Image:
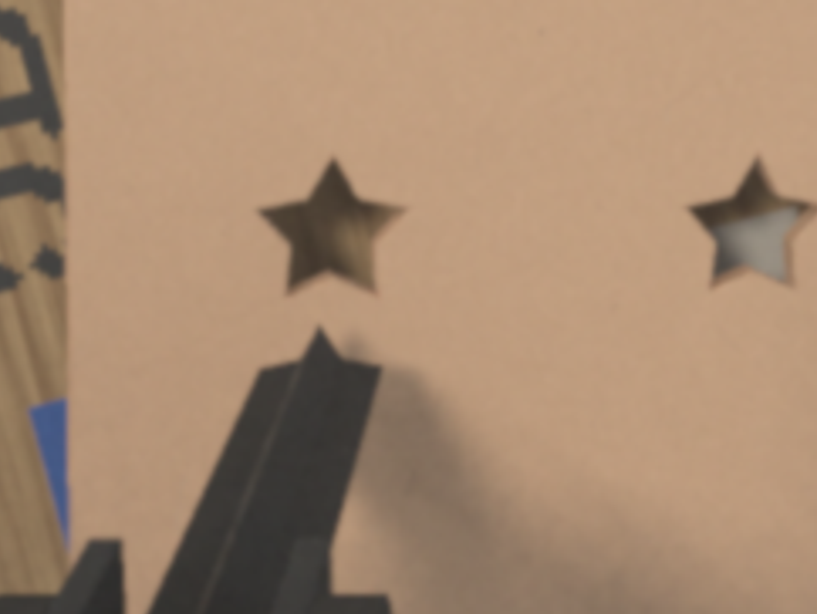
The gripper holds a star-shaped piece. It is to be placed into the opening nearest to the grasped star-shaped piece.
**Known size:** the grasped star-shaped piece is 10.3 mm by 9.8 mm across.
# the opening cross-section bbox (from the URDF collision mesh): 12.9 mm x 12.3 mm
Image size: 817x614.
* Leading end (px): [322, 386]
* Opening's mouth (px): [333, 234]
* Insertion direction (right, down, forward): [-0.21, -0.14, 0.97]
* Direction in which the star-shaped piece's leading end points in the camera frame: [0.00, -0.23, 0.97]
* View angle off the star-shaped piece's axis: 21°
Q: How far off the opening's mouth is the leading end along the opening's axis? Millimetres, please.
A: Hard to tell when looking along the axis: about 3 to 21 mm. A side view would settle it.
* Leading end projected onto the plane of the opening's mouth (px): [315, 365]
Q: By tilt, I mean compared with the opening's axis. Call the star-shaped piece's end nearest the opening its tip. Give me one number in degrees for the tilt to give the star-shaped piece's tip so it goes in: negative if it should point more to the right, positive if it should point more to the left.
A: +12°
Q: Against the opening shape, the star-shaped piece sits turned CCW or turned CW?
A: CCW
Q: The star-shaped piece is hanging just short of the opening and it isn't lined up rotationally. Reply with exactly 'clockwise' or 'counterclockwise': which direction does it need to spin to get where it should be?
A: clockwise
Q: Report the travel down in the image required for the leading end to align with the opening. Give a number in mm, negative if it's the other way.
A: -11.5
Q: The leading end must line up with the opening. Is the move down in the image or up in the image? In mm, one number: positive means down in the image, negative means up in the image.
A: -11.5
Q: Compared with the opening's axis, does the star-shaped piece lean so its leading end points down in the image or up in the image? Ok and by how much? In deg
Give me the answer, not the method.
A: Up, 5°
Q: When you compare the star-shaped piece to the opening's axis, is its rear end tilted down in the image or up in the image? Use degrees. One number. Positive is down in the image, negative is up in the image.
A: +5
